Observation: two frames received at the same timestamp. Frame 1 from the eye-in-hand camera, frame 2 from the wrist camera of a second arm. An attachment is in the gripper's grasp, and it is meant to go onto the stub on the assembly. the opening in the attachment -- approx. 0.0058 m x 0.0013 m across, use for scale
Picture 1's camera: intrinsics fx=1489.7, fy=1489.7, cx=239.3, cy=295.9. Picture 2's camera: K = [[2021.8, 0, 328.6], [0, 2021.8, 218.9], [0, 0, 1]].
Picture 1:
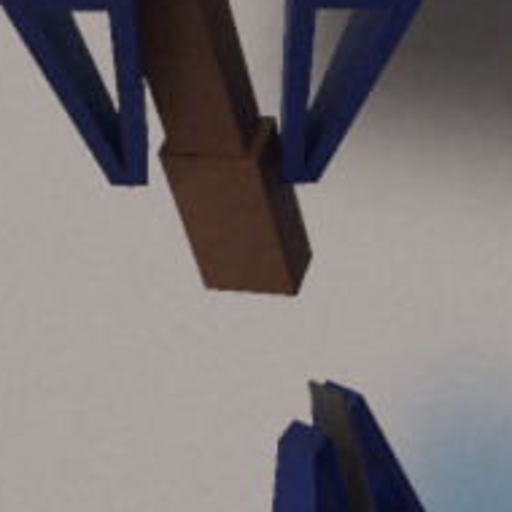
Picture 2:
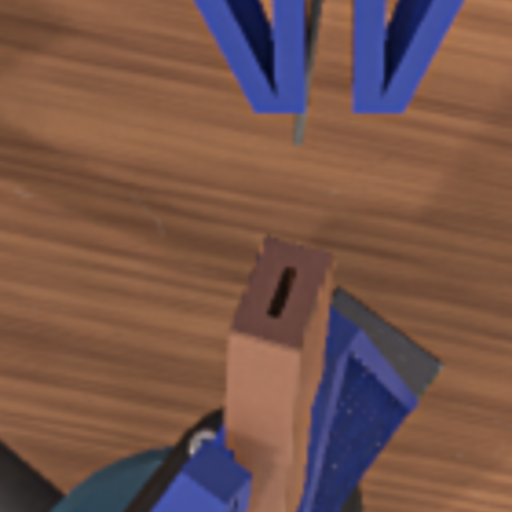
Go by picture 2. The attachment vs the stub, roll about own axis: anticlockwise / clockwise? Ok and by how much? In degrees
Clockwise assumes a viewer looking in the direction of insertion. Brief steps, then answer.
Across its leading end, its midline runs from (246, 281) to (318, 302)
Matched to the stub, that would run from (244, 290) to (320, 293)
So it's rolled about 17° anticlockwise
So: anticlockwise, 17 degrees

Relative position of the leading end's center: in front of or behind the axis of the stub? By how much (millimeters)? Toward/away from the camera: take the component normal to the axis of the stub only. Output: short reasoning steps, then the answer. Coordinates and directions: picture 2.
Picture 2: leading end at (282, 291), stub at (297, 120)
Picture 1: leading end at (259, 273), stub at (326, 388)
Let g be the gap along the axis, d the offset away from picture 2's camera, and s the offset to the right in picture 2
s ≈ 0.7 mm
In picture 2 it looks 15.3 mm out along the axis: 0.58 g - 0.81 d = 15.3
In picture 1 it looks -4.0 mm across the axis (right is positive): 0.79 d + 0.61 s = -4.0
Solving: g = 18.6 mm, d = -5.6 mm
So: in front, 5.6 mm

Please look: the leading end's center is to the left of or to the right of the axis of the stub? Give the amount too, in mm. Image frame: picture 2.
right, 0.7 mm

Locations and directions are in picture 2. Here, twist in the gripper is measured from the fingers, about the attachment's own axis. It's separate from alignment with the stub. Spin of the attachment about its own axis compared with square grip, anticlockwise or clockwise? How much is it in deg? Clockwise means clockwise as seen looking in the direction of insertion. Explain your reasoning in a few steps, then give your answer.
Across its leading end, its midline runs from (246, 281) to (318, 302)
Square in the fingers, that would run from (252, 272) to (312, 311)
So it's rolled about 19° clockwise
So: clockwise, 19 degrees

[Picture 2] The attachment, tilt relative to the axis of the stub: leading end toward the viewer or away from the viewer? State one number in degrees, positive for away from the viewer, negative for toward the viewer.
3

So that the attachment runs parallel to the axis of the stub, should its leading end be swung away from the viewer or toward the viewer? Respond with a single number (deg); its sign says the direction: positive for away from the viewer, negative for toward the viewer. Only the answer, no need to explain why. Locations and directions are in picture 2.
-3

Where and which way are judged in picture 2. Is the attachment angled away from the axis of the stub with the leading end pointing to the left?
yes

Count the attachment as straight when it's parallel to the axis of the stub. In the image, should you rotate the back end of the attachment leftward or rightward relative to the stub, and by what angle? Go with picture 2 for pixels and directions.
Leftward, 2°
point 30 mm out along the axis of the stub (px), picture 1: (282, 218)
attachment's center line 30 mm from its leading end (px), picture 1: (193, 62)
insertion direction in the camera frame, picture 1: [0.20, 0.64, 0.74]
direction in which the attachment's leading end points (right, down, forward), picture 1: [0.23, 0.68, 0.69]
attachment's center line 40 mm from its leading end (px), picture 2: (267, 504)
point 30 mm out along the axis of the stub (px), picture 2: (273, 302)
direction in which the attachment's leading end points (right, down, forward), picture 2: [0.06, -0.59, -0.81]
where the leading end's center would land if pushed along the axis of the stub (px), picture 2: (298, 177)
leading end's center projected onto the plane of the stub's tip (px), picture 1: (287, 371)

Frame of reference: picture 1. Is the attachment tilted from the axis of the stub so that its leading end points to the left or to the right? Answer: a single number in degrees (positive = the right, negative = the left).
1
